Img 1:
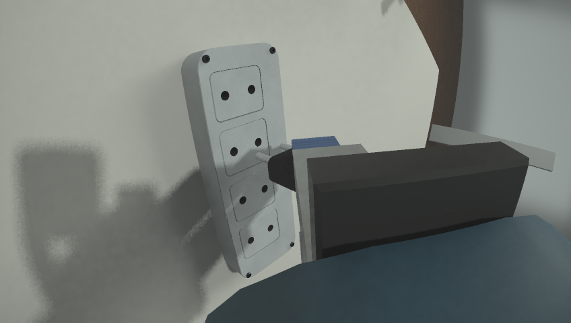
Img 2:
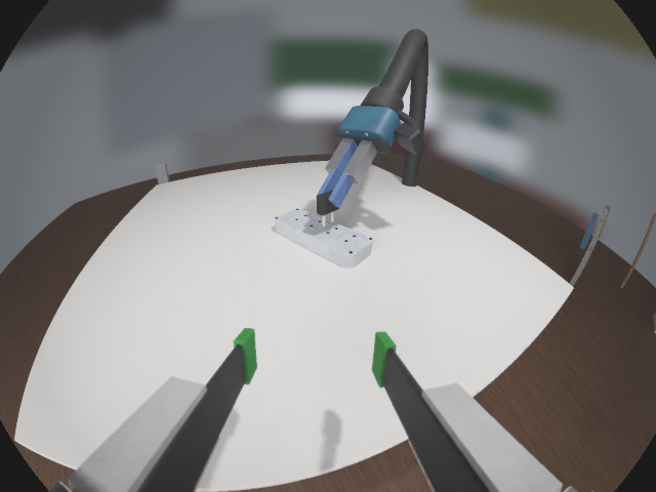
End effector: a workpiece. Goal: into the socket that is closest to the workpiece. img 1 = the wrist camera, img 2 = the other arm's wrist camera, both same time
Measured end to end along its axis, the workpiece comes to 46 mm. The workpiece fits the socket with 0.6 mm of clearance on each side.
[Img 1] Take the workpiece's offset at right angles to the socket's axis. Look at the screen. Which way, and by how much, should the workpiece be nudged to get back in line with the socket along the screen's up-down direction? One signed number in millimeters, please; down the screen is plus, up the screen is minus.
+1.8 mm
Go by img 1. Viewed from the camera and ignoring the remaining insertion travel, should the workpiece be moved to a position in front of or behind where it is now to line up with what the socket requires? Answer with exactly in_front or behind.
in_front
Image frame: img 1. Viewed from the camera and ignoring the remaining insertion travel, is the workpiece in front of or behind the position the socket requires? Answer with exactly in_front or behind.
behind
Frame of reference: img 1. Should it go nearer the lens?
Yes
